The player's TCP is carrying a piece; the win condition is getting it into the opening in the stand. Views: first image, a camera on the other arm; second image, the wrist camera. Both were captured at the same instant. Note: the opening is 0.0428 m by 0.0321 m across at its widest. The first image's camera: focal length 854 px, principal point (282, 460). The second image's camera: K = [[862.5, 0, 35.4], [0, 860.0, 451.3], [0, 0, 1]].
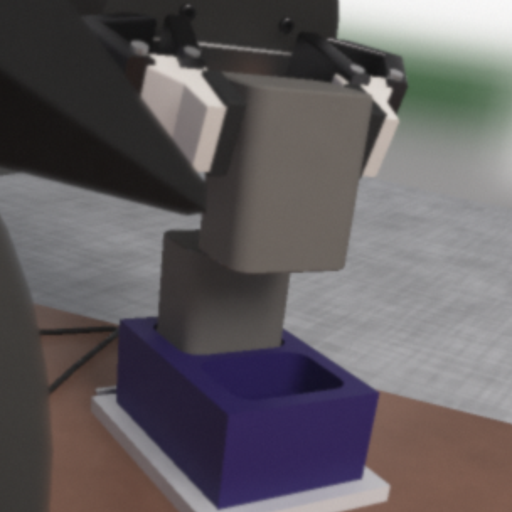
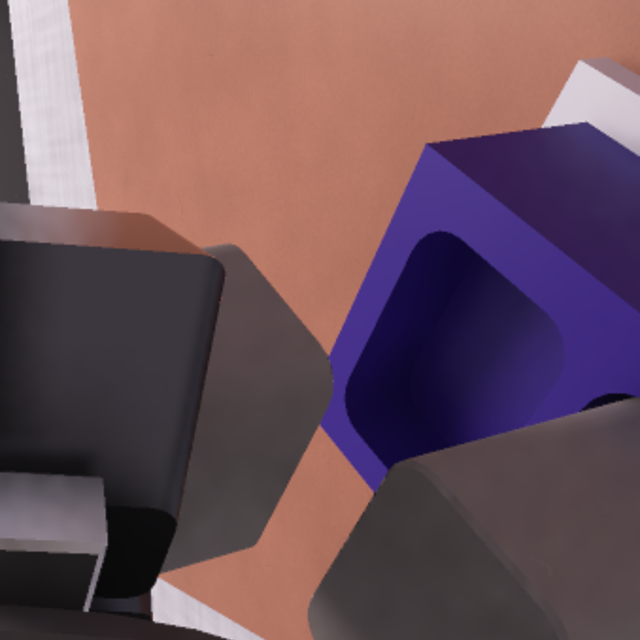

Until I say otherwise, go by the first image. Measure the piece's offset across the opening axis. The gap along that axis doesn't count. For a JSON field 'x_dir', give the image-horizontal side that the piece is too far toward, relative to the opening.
left
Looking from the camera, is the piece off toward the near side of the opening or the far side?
Near side
